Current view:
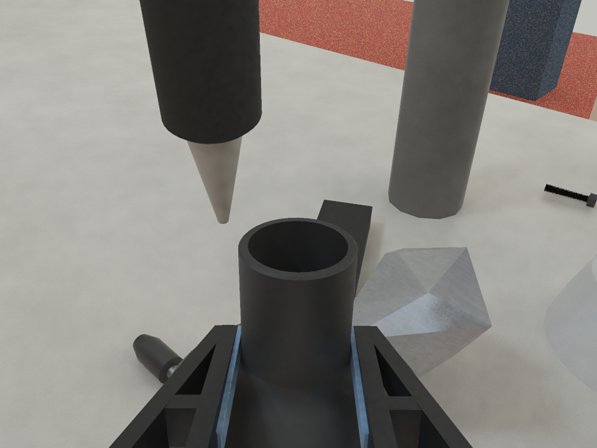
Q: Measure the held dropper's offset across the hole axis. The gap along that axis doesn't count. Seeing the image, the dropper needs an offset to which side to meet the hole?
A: The right

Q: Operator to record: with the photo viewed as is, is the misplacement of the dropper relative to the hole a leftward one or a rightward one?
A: Leftward

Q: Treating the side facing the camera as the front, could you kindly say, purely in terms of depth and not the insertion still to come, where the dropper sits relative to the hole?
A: Behind it

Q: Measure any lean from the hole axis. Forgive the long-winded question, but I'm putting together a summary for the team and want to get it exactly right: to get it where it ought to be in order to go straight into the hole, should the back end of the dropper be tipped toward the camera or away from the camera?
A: Away

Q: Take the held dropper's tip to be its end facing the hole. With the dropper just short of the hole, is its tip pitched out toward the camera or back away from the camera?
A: Back away from the camera

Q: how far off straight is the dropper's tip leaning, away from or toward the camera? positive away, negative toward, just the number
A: +17°
